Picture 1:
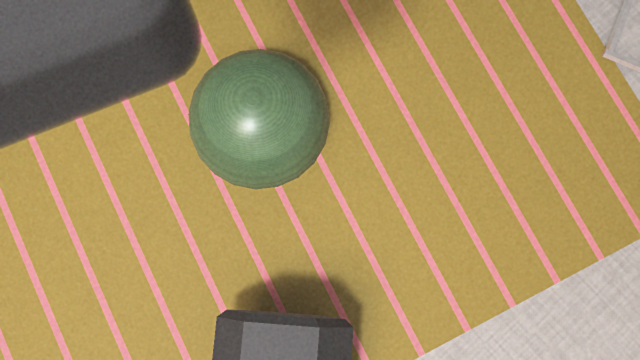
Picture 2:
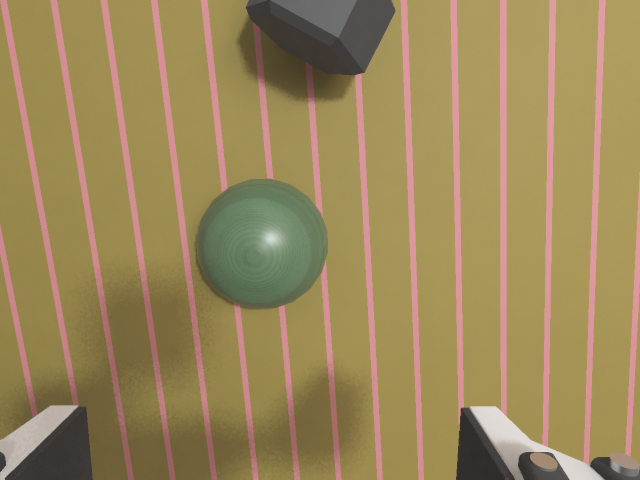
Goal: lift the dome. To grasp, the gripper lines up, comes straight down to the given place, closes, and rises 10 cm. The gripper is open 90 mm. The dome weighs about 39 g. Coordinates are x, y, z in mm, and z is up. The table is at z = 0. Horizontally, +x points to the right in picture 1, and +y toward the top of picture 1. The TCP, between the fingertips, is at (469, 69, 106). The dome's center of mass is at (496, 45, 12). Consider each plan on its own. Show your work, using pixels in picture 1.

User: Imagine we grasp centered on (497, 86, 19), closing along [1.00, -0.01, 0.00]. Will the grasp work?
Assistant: Open fingertips: (157, 14) and (364, 16)
Their height above the table: 19 mm
Way in: clear.
Between the pads: nothing. They close 6 mm to the side of it.
Answer: No.

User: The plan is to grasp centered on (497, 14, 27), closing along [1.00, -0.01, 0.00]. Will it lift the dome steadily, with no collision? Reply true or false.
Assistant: Open fingertips: (141, 174) and (367, 176)
Their height above the table: 27 mm
Way in: clear.
Between the pads: nothing. They close 2 mm short of it.
Answer: false
